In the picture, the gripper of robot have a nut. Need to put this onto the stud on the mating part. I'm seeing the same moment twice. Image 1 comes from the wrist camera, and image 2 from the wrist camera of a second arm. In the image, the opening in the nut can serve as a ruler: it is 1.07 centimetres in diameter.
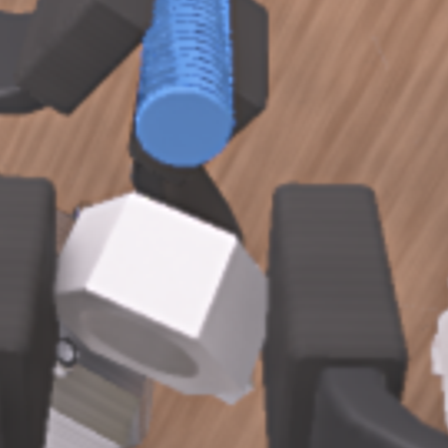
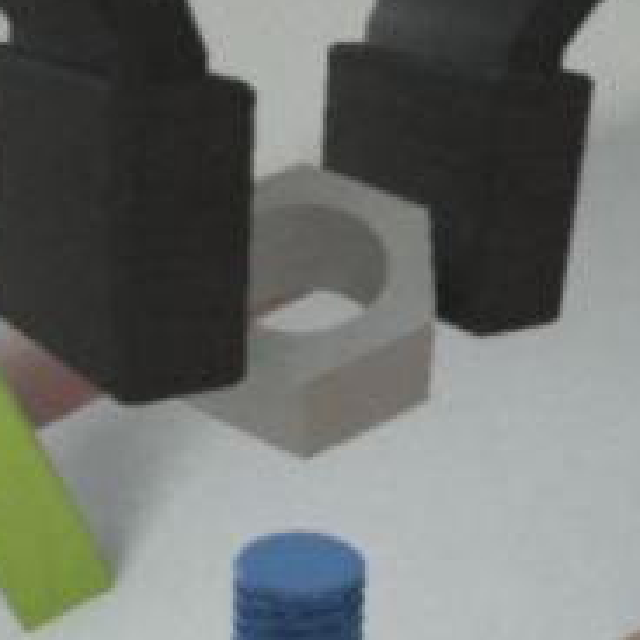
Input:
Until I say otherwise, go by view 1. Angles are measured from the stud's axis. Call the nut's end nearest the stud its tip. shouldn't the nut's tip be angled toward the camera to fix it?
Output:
no

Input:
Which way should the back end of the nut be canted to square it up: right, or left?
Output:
It should be canted right.

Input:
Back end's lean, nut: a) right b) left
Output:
b
